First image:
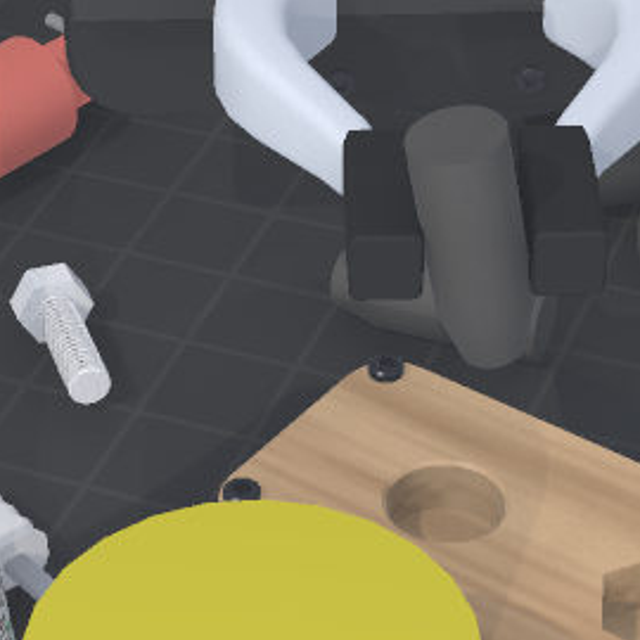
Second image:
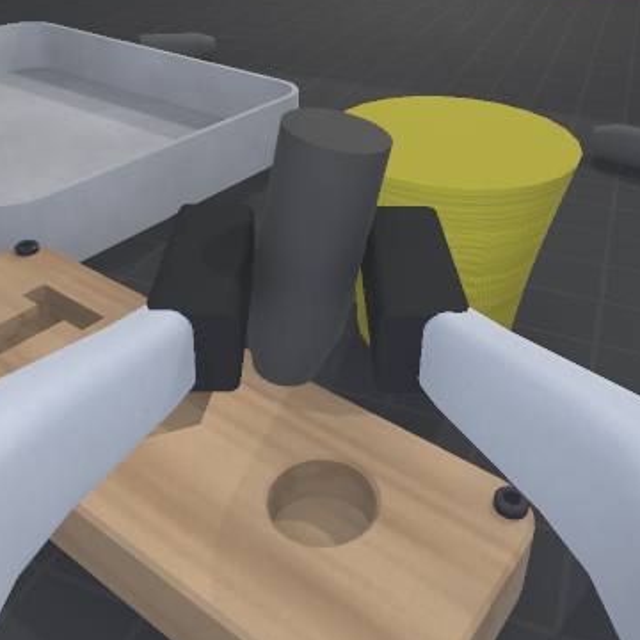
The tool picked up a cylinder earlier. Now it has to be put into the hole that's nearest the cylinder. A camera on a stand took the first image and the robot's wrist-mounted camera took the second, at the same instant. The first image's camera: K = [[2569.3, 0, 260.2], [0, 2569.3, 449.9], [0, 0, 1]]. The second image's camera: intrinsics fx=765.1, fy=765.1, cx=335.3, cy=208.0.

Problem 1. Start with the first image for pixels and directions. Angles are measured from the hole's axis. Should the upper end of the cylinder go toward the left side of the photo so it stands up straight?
No
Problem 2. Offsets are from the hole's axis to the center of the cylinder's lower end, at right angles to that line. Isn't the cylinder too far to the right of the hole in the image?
Yes
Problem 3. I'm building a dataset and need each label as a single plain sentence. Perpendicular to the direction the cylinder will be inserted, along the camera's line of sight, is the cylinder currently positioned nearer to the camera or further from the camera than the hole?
It is positioned further from the camera.
